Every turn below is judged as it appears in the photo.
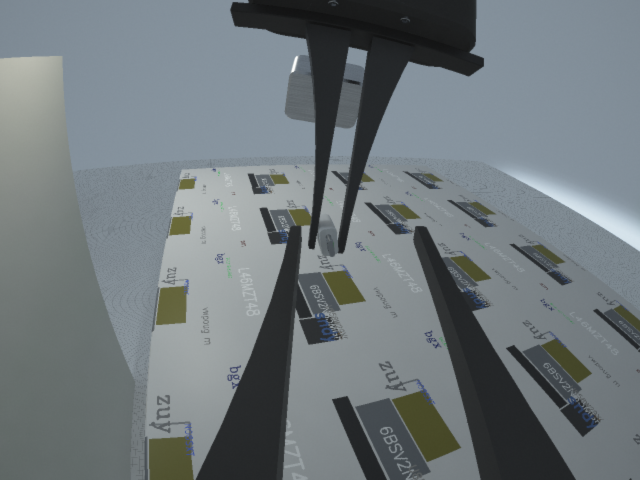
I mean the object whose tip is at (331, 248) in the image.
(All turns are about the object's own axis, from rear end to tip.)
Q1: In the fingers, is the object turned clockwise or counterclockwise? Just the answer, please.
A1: Counterclockwise
